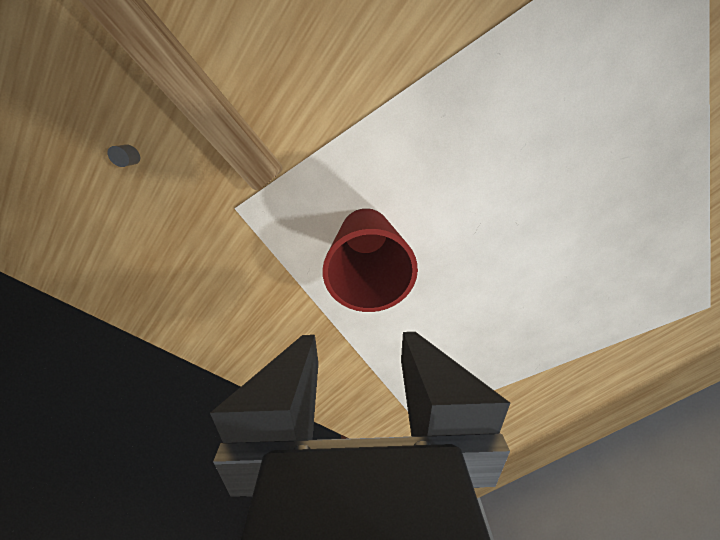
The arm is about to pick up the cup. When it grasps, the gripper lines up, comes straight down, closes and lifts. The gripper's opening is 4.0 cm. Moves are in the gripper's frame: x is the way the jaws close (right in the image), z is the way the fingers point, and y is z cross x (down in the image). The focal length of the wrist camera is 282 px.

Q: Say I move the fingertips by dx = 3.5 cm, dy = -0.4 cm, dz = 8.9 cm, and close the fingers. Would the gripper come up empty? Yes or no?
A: No

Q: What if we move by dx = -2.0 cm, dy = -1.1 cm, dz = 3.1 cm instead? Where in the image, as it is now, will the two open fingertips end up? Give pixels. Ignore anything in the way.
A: (284, 293) and (357, 291)

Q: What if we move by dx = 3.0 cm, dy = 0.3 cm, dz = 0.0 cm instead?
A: (379, 352) and (463, 349)
